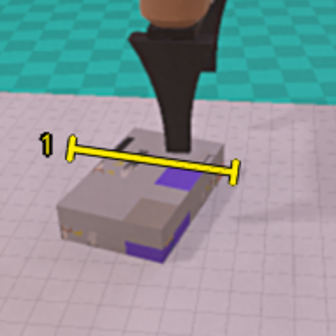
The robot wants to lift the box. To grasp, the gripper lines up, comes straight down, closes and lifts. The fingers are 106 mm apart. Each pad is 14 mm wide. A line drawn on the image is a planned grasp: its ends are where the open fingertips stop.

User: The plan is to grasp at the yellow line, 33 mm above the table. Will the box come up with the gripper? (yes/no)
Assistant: no
